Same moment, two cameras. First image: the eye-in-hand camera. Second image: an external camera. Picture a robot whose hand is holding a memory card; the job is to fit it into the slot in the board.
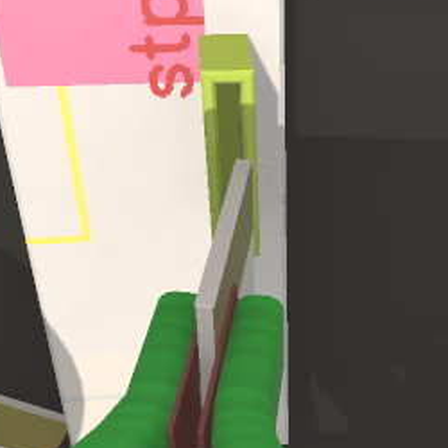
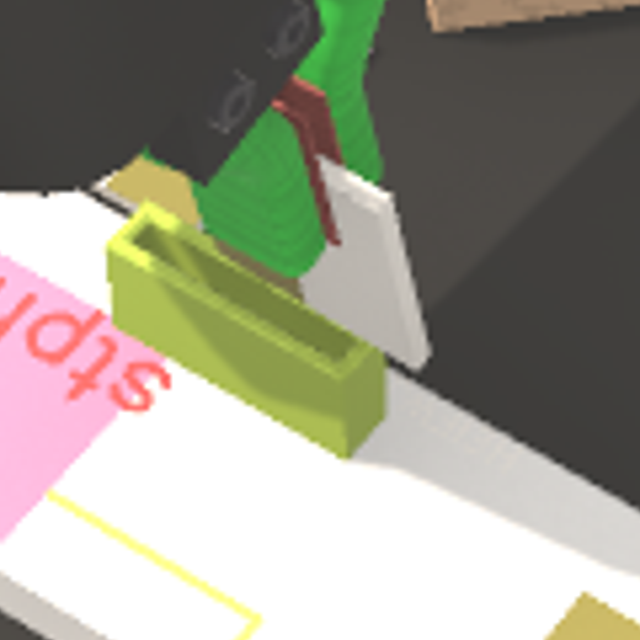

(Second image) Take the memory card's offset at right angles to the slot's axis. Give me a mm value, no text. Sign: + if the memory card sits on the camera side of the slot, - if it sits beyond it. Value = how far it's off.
4.4

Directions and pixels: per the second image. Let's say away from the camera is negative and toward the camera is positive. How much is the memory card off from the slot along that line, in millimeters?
+4.4 mm

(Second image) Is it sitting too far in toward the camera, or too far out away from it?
Too far in toward the camera

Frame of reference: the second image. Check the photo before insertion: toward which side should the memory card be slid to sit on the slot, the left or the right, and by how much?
The left, 7.6 mm

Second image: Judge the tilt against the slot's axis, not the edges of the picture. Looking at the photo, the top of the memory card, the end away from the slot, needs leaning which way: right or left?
right

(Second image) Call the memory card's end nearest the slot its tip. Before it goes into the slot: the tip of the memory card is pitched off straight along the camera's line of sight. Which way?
Away from the lens

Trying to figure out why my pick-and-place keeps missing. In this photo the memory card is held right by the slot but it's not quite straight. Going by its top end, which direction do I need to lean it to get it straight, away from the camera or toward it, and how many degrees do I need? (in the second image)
Away from the camera, 9°

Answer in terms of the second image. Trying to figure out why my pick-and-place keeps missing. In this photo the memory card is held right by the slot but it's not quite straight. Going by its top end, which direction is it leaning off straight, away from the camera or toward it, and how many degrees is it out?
Toward the camera, 9°
